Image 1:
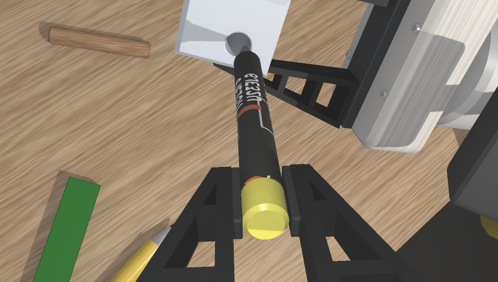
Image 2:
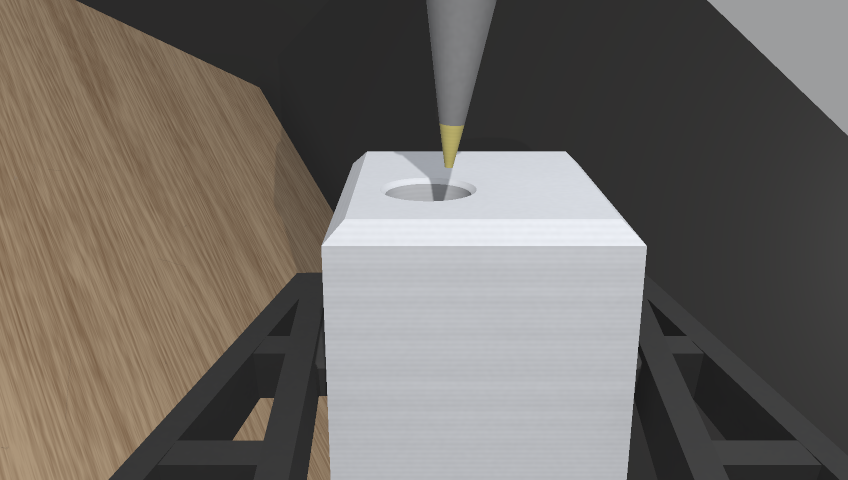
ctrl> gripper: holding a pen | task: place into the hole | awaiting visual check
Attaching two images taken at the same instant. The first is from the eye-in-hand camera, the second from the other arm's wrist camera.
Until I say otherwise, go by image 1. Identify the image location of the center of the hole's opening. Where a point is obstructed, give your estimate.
[237, 45]
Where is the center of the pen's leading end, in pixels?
[244, 44]
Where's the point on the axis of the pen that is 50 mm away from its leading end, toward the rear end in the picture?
[251, 97]
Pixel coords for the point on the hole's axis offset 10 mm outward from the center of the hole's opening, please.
[237, 54]
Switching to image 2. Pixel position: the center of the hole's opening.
[428, 188]
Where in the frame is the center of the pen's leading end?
[448, 166]
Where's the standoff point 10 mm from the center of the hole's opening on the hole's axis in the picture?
[428, 108]
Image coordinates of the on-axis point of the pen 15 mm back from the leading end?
[458, 39]
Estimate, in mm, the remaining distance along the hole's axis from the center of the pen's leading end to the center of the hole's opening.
3.3 mm
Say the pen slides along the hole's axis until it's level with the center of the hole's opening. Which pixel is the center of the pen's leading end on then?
[448, 193]
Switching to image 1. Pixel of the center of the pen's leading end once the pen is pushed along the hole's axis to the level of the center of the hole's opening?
[244, 41]
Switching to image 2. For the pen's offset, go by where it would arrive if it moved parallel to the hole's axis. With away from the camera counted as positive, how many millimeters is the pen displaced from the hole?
-2.3 mm
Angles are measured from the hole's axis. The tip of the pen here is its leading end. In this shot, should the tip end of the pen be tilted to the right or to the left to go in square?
It should be tilted to the right.
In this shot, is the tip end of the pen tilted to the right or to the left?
It's tilted to the left.
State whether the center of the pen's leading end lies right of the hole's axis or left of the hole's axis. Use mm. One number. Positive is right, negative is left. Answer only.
2.5
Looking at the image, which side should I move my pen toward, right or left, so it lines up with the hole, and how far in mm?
Left, 2.5 mm
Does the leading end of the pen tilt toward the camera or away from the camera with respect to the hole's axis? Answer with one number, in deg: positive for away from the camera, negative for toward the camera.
2.1
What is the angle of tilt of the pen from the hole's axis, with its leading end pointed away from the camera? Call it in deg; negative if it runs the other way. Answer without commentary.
2.1
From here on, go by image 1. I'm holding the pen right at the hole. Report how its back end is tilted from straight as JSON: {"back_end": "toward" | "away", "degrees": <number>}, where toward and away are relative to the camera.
{"back_end": "toward", "degrees": 2.9}
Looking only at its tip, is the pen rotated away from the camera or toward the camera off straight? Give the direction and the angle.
Away from the camera, 2.9°
